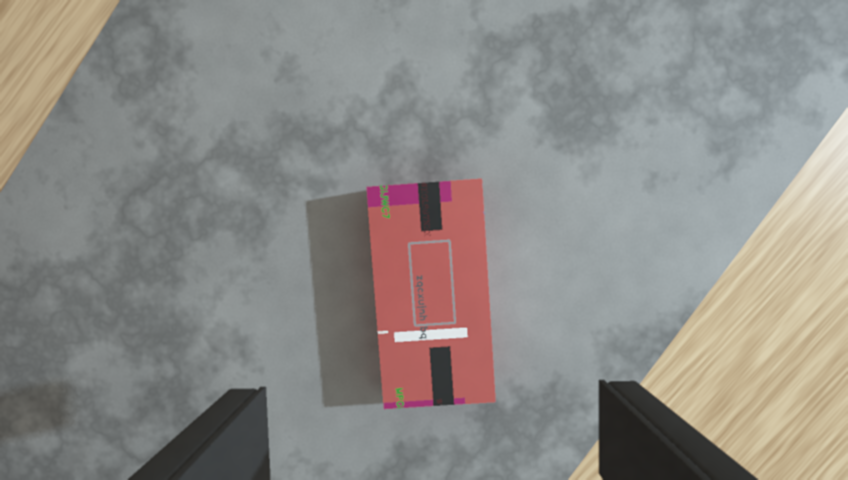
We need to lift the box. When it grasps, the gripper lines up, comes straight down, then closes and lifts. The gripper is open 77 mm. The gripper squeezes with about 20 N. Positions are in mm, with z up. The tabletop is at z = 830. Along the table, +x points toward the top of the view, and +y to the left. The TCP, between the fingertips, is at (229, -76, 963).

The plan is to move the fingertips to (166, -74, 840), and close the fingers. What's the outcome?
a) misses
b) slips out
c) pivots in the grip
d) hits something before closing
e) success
a

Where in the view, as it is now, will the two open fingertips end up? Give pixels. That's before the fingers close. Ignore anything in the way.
(354, 427) and (496, 424)

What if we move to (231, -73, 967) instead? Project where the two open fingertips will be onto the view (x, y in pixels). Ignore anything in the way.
(250, 434) and (590, 427)

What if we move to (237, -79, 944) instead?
(303, 370) and (579, 364)
